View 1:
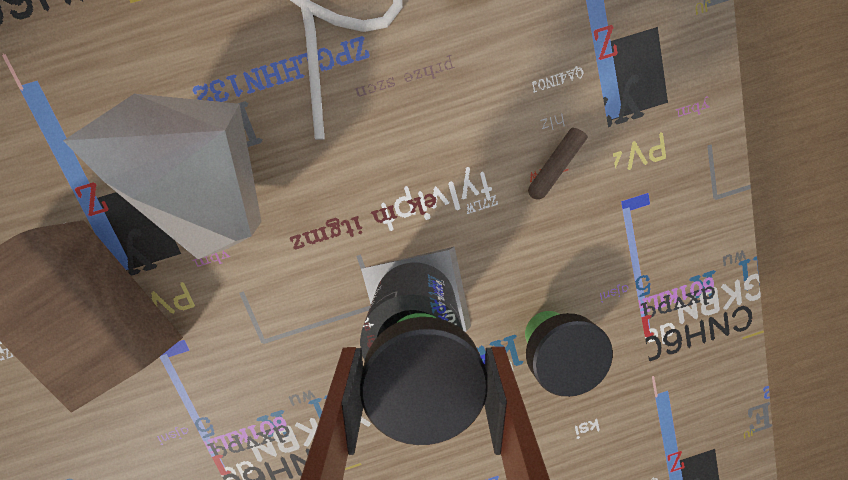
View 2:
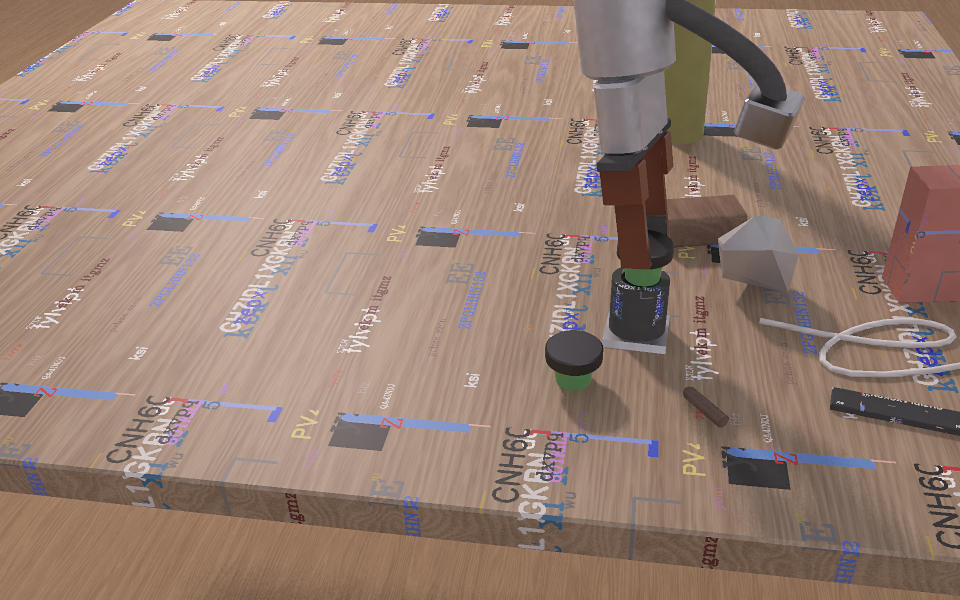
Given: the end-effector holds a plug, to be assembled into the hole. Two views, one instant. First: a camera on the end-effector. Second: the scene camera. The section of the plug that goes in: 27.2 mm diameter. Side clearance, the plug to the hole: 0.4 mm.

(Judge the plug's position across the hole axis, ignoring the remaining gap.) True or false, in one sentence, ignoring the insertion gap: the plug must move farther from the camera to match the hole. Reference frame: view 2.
True, it must move farther from the camera.

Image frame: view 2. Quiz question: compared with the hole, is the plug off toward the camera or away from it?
Toward it

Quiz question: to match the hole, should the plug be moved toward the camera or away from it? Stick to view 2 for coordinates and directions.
Away from it

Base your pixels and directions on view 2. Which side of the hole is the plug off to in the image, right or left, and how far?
Right, 0.9 mm

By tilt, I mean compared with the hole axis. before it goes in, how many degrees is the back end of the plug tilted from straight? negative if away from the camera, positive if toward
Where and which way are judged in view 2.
+4°

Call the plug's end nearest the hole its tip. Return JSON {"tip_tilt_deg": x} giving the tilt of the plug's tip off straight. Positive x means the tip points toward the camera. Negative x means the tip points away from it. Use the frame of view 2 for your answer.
{"tip_tilt_deg": -4}

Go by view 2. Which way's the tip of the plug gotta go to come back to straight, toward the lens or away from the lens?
Toward
